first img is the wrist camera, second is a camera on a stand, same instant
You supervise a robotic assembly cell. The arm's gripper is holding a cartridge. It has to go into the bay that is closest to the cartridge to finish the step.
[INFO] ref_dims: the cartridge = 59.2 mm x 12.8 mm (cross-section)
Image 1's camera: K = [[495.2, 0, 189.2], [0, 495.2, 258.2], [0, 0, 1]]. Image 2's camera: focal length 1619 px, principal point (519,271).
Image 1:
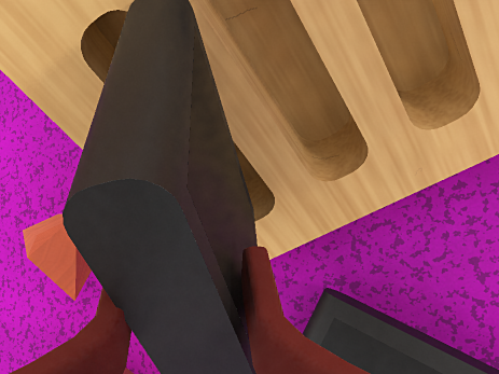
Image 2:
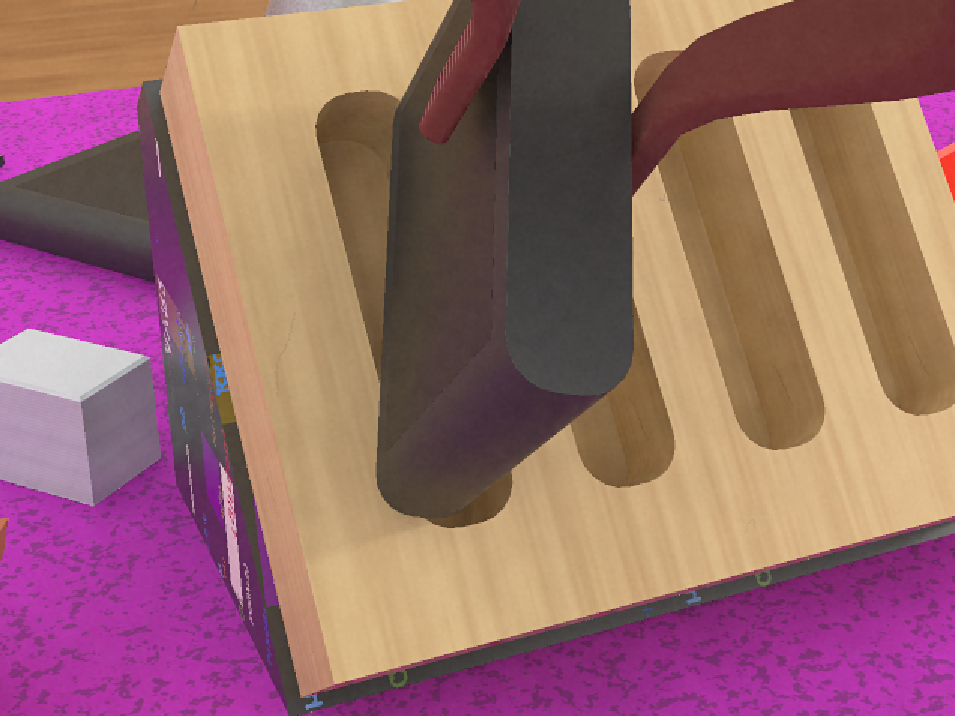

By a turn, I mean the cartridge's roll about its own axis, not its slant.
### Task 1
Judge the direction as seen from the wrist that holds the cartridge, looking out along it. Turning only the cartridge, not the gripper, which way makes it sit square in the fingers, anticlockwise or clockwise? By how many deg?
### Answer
clockwise, 18.1 degrees
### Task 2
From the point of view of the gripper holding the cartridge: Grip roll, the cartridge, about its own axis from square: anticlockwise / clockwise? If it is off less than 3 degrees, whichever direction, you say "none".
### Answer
anticlockwise
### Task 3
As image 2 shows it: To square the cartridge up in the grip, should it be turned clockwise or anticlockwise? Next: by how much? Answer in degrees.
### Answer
clockwise, 18.1 degrees
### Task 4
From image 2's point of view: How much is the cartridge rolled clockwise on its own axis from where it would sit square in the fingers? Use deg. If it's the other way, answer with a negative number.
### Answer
-18.1
